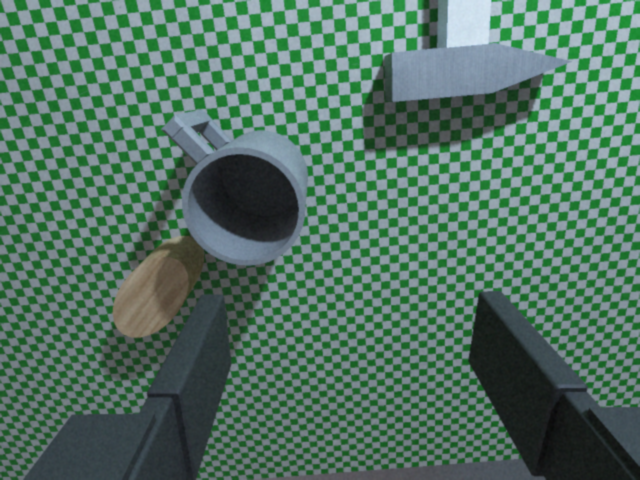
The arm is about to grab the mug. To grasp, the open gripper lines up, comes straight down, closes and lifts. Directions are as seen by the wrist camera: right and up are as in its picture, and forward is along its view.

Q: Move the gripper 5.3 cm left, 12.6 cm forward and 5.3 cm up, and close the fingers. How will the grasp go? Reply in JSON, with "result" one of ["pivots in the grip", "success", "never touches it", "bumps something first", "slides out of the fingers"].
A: {"result": "success"}
